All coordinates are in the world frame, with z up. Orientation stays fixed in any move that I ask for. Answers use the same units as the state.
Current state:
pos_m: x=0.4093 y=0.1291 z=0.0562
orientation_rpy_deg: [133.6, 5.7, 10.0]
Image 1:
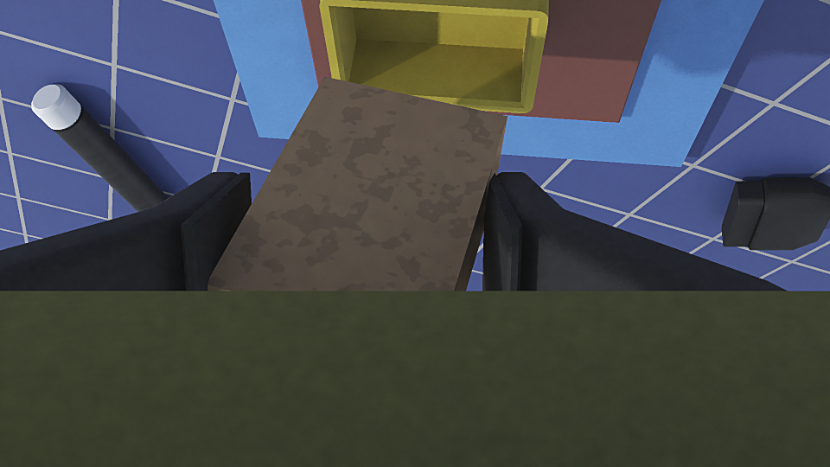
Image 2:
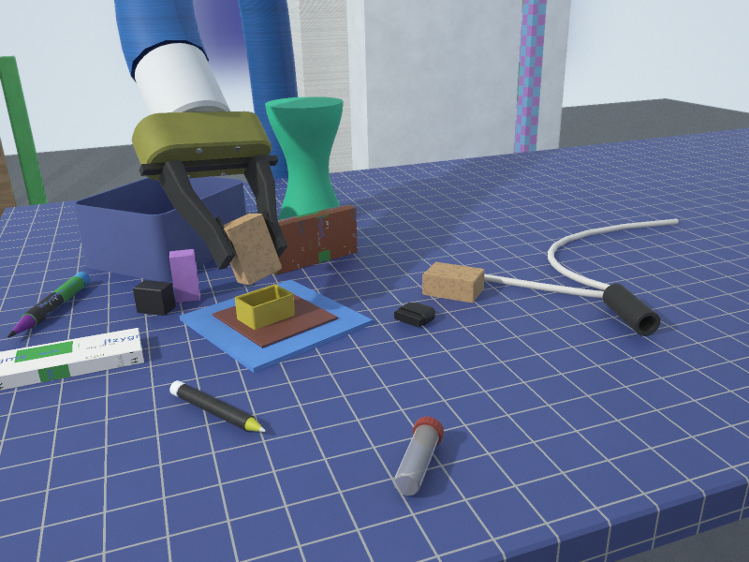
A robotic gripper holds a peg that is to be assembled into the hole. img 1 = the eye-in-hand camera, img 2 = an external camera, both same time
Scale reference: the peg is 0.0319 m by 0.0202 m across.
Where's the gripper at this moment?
x=0.4093 y=0.1291 z=0.0562
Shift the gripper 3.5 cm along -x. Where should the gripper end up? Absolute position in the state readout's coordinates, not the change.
x=0.3743 y=0.1291 z=0.0562
